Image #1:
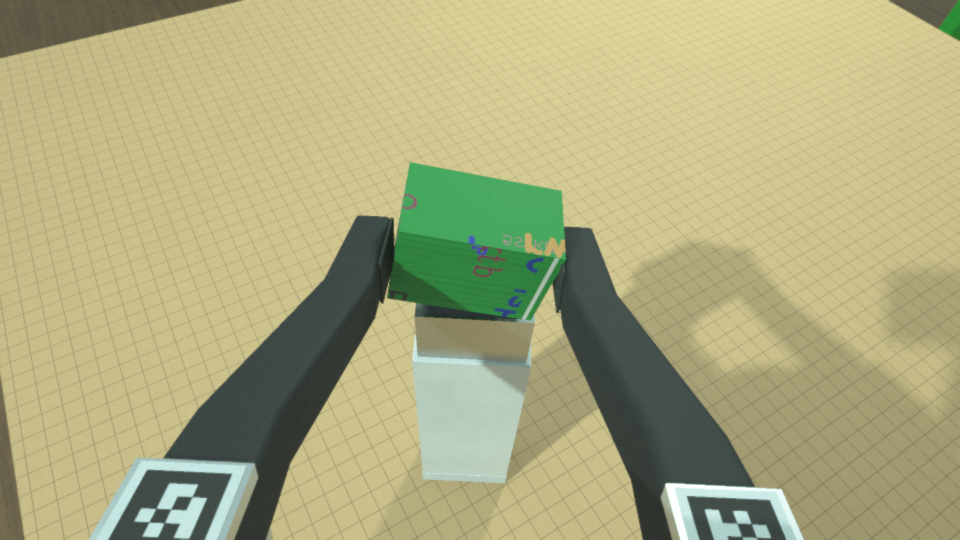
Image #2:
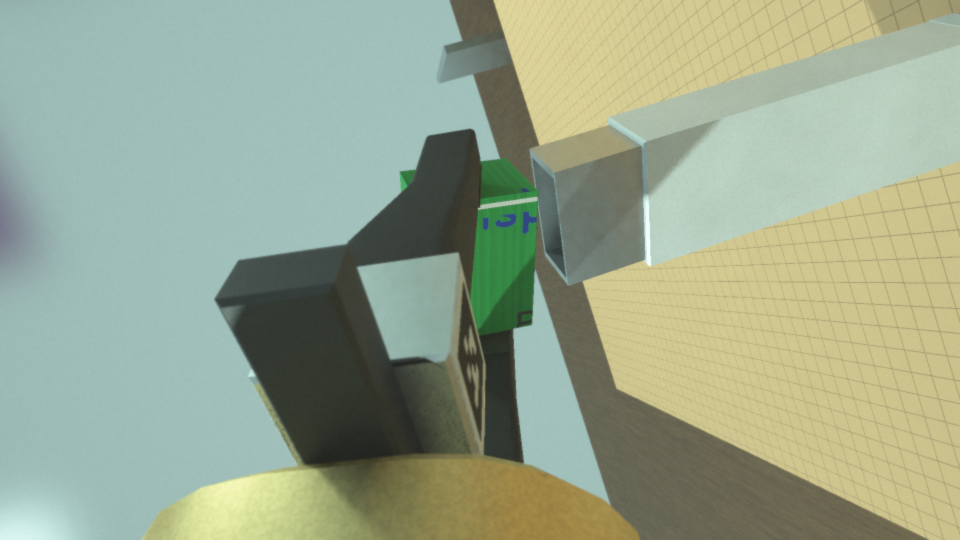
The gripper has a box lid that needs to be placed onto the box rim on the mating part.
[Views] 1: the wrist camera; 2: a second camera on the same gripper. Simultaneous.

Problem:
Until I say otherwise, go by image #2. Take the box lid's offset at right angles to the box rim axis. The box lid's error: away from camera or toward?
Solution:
Away from the camera.

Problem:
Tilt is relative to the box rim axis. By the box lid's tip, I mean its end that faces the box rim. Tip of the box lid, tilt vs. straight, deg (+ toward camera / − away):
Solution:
-7°

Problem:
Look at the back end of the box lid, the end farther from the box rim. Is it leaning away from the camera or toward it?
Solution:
Toward it

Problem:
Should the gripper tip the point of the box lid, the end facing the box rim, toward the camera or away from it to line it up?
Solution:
Toward the camera

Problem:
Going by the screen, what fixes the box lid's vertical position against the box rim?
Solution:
Bring it higher

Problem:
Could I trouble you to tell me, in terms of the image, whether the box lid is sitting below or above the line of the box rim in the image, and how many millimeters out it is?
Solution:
Below, 4 mm

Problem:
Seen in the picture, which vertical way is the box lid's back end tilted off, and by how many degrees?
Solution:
Up, 8°

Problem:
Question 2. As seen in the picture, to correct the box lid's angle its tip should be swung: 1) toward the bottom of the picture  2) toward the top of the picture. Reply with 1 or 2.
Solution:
2

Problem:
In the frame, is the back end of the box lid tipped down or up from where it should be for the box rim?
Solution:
up
